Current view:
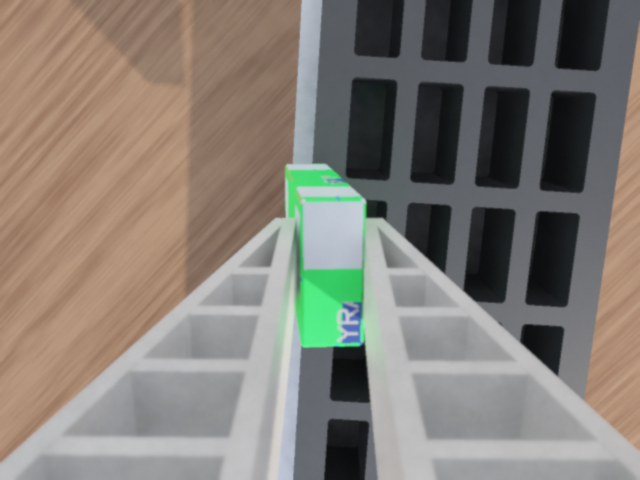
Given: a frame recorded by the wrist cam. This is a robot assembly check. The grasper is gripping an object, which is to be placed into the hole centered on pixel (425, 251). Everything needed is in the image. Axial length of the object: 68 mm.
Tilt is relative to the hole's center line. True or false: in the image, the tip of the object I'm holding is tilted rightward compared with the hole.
False

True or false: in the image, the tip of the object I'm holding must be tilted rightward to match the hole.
True

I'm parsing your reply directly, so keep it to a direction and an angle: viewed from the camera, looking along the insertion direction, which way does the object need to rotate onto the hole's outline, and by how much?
clockwise 3°

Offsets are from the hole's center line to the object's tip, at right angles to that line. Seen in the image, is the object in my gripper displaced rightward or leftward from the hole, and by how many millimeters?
Leftward, 33.8 mm

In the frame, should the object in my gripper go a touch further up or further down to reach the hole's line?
down

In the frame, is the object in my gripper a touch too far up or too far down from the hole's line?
up
